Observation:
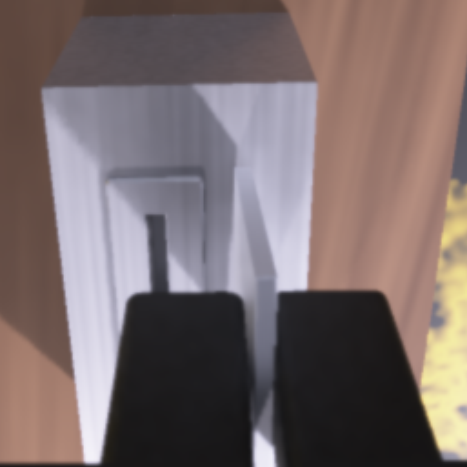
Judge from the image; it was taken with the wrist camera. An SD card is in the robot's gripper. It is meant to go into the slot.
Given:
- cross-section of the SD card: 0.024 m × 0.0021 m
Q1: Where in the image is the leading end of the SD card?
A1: (241, 254)
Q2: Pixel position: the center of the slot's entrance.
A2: (159, 297)
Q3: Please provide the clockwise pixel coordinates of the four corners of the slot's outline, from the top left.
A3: (145, 215), (165, 215), (172, 370), (154, 371)
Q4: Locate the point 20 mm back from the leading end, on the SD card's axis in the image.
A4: (254, 328)
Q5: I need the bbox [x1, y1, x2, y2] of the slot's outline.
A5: [145, 215, 172, 371]
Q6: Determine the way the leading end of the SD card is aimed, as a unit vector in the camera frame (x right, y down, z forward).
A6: [-0.02, -0.48, 0.88]
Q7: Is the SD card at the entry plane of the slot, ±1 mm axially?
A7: yes
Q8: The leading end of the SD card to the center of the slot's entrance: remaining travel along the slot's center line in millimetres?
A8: 0.7 mm
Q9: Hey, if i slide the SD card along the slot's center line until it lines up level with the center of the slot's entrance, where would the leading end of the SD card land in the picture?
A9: (241, 252)
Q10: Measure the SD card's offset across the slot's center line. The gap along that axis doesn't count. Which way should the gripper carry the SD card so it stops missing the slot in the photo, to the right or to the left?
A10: It should carry it to the left.
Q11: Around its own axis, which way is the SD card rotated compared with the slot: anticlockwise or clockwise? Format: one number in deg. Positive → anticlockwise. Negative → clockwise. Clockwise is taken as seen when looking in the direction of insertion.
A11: 0
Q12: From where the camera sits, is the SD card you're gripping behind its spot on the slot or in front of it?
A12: In front
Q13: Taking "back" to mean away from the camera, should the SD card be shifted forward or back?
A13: back
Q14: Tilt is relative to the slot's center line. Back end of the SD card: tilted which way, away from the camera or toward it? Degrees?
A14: Toward the camera, 3°
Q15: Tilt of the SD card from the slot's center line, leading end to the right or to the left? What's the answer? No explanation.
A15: left
